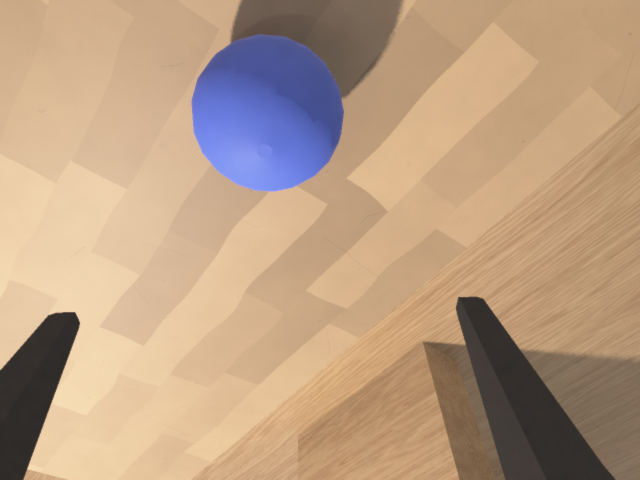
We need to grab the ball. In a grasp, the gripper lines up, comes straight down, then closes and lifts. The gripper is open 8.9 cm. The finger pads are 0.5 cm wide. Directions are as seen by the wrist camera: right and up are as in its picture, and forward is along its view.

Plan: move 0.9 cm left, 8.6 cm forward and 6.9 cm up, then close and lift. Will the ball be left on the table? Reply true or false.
false
